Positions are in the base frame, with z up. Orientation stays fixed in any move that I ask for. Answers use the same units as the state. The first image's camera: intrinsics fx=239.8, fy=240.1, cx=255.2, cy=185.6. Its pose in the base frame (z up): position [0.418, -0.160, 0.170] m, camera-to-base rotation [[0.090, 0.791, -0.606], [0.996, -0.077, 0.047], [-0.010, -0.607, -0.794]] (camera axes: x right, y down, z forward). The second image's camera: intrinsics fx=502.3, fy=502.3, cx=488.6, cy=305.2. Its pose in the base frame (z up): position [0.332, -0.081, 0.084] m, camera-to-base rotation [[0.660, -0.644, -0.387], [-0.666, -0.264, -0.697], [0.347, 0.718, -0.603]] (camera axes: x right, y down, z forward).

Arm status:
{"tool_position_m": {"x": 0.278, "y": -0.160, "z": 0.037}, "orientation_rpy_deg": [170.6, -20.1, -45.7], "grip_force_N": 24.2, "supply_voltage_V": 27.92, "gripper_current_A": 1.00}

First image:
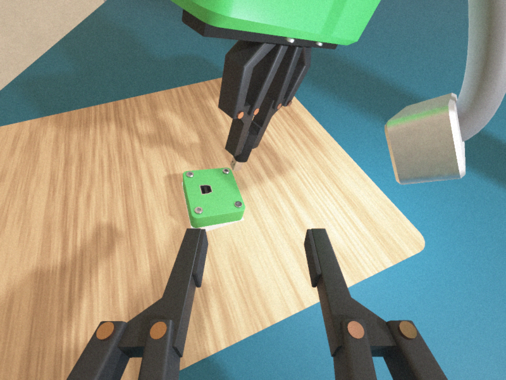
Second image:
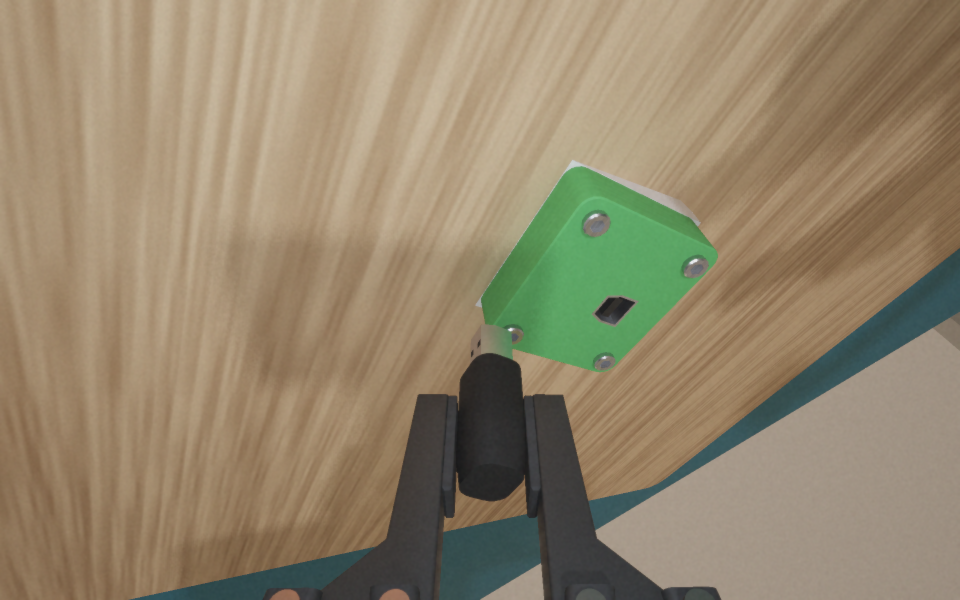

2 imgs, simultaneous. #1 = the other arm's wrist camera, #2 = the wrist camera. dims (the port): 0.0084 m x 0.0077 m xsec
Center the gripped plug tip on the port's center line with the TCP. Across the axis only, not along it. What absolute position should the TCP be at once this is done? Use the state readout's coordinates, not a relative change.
{"x": 0.300, "y": -0.183, "z": 0.044}
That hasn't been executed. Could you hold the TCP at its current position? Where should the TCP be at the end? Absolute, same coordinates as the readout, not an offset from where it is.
{"x": 0.278, "y": -0.160, "z": 0.037}
